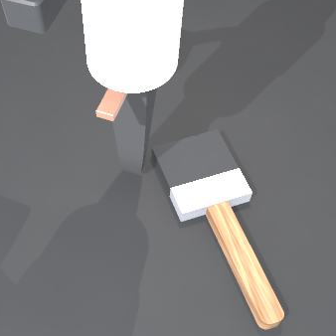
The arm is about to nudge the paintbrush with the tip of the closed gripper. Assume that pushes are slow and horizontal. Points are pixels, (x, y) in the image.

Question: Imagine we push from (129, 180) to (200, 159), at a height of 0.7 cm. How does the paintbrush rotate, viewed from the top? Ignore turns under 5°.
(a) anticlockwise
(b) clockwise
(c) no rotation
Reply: b

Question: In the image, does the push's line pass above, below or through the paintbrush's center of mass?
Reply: Above it

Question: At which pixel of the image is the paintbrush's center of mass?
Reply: (214, 202)

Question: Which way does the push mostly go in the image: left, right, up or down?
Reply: right
